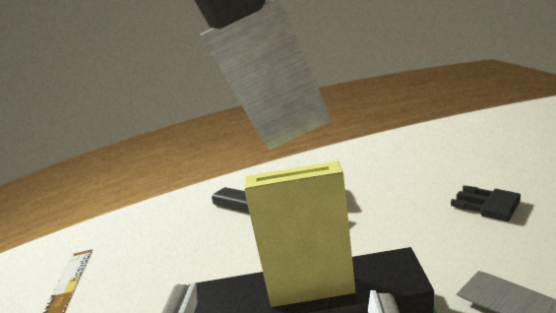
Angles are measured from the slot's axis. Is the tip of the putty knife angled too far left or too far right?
Too far right
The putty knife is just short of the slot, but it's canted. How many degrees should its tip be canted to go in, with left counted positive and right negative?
+14°
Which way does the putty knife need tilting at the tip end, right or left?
Left
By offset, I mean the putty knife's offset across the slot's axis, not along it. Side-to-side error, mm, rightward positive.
5.2 mm
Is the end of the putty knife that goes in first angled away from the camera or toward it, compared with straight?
away
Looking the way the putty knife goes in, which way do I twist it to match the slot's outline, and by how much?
Clockwise, 4°
